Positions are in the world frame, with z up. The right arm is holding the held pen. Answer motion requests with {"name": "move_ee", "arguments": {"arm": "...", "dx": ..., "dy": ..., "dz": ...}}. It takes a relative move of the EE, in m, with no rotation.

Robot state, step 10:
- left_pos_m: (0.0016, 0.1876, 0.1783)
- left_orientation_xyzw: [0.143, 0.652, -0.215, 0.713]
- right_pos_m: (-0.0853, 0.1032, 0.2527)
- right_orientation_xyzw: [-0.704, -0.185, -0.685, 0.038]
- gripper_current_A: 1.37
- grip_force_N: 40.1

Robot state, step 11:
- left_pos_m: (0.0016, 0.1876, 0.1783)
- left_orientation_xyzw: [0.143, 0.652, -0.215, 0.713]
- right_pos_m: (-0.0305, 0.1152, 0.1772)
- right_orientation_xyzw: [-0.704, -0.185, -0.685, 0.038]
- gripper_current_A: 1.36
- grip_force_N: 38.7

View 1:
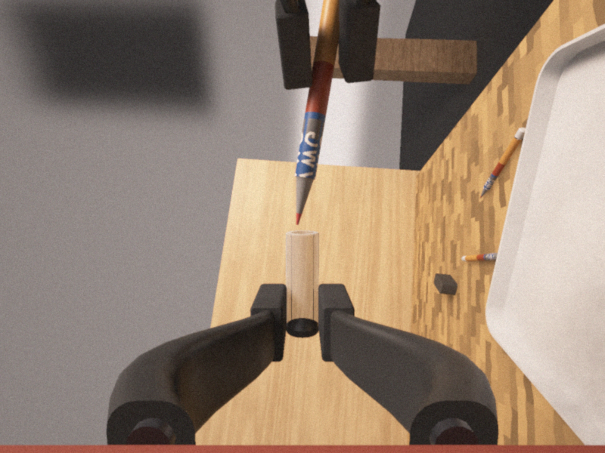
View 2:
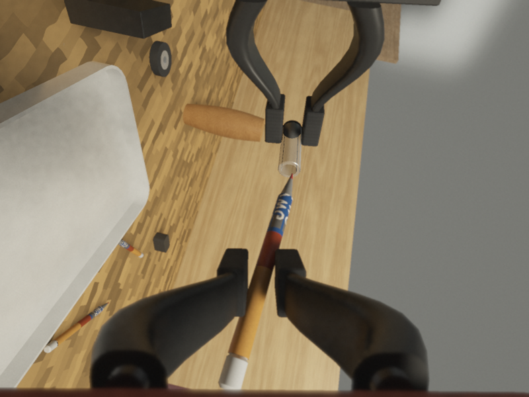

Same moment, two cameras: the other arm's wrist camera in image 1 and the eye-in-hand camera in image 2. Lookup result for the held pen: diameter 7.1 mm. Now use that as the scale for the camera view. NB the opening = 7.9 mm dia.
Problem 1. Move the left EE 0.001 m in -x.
{"name": "move_ee", "arguments": {"arm": "left", "dx": -0.0010, "dy": 0.0000, "dz": 0.0000}}
